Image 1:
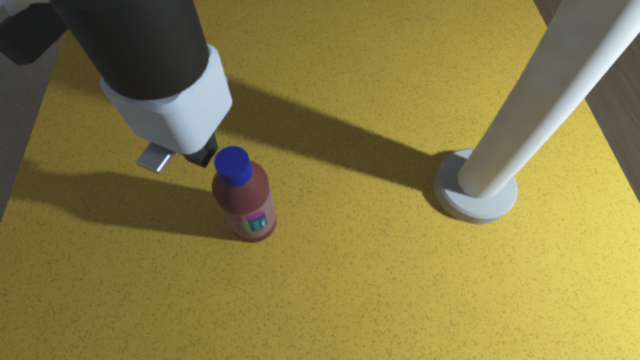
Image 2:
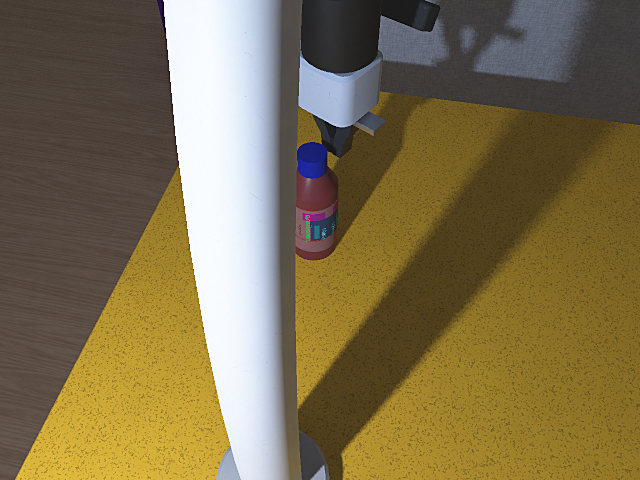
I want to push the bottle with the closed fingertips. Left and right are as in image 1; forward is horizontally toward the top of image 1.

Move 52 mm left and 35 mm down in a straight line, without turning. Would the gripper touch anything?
No
